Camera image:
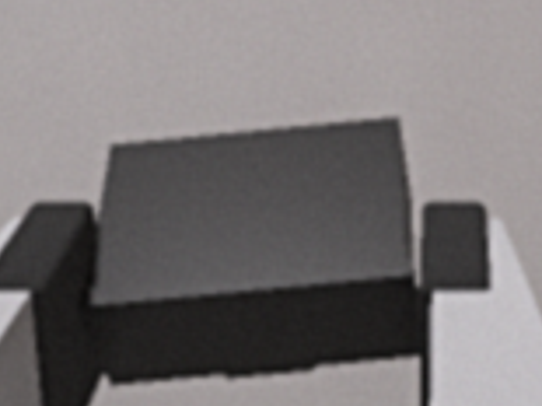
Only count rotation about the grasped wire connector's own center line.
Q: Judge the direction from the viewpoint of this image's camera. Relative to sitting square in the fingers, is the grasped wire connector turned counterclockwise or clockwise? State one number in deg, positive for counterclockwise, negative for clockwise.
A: +5
